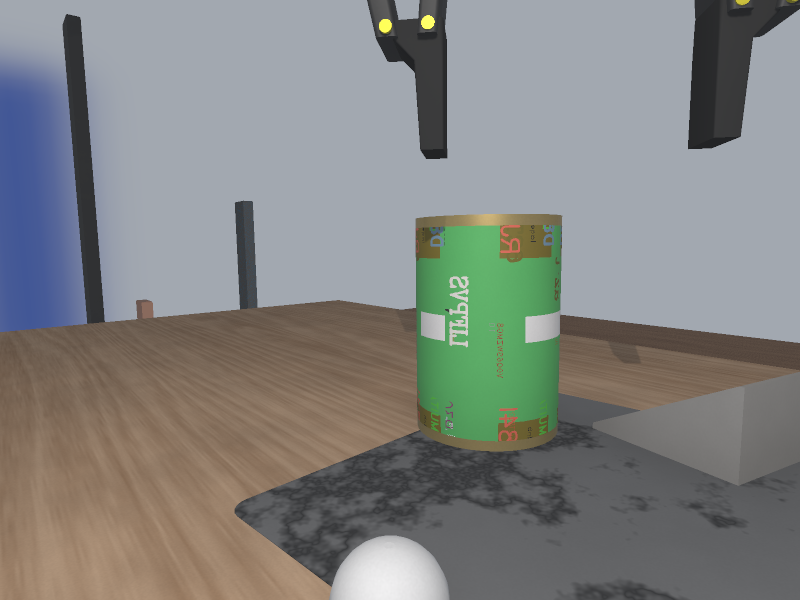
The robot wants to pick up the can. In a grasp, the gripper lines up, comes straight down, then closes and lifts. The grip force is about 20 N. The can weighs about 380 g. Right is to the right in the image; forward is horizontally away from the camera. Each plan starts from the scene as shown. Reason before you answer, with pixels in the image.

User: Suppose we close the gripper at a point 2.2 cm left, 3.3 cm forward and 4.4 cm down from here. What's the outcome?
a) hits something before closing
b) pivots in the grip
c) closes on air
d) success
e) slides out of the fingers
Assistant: Open fingertips: [390, 266] and [596, 265]
Their height above the table: 8.7 cm
Way in: clear.
The fingers overlap it by 2.3 cm from their tips.
They meet a corner or a slope.
That's too steep for friction to hold.
Answer: e

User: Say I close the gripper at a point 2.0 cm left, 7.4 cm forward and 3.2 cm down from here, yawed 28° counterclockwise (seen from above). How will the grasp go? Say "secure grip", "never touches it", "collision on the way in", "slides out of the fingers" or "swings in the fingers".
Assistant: Open fingertips: [398, 239] and [554, 238]
Their height above the table: 9.9 cm
Way in: clear.
The fingers overlap it by 1.1 cm from their tips.
Width at the pads: 7.3 cm
Once gripped, the pads press on it head-on.
Weight: about 380 g
Center of mass: [486, 323], 0.2 cm horizontally from the middle of where it's gripped
The pads can hold that.
Answer: secure grip

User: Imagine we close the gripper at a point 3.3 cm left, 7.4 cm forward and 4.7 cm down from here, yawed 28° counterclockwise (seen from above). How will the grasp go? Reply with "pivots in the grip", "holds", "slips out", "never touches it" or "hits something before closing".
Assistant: Open fingertips: [372, 271] and [530, 265]
Their height above the table: 8.4 cm
Way in: a finger hits the can at [540, 218].
Answer: hits something before closing

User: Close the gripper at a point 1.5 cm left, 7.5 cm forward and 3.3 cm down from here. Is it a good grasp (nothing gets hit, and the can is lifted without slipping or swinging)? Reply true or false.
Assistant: Open fingertips: [404, 240] and [580, 238]
Their height above the table: 9.9 cm
Way in: clear.
The fingers overlap it by 1.1 cm from their tips.
Width at the pads: 7.3 cm
Once gripped, the pads press on it head-on.
Weight: about 380 g
Center of mass: [486, 323], 0.1 cm horizontally from the middle of where it's gripped
The pads can hold that.
Answer: true

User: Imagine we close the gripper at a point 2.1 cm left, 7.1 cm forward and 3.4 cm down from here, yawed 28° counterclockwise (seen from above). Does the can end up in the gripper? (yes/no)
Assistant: Open fingertips: [397, 243] and [555, 241]
Their height above the table: 9.7 cm
Way in: clear.
The fingers overlap it by 1.3 cm from their tips.
Width at the pads: 7.4 cm
Once gripped, the pads press on it head-on.
Weight: about 380 g
Center of mass: [486, 323], 0.1 cm horizontally from the middle of where it's gripped
The pads can hold that.
Answer: yes
